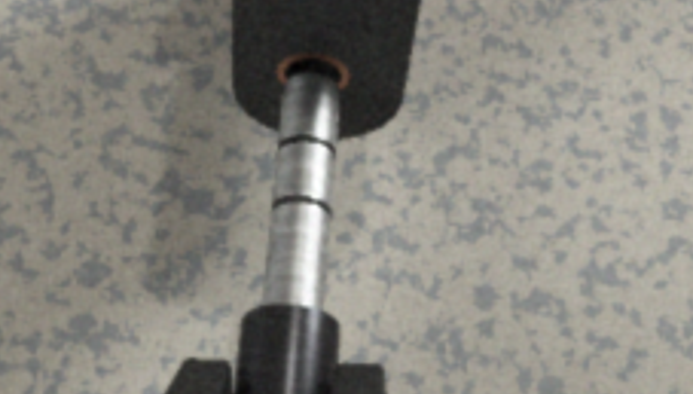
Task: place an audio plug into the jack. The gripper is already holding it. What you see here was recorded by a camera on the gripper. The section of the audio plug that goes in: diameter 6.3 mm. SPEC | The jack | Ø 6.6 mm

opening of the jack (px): [313, 74]
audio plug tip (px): [312, 83]
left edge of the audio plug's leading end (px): [293, 81]
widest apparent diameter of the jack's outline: 58 px
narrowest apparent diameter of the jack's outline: 34 px
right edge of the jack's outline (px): [341, 77]
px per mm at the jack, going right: 8.8
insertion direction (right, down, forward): [0.04, -0.83, 0.56]
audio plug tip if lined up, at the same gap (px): [311, 87]
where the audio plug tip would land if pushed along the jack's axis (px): [313, 70]
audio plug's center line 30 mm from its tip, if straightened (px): [290, 326]
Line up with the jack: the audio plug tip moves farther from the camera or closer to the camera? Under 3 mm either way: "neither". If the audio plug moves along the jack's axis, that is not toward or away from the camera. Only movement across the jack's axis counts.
neither
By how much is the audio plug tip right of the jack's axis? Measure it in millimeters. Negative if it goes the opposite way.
+0.1
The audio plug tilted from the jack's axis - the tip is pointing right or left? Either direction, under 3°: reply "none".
none
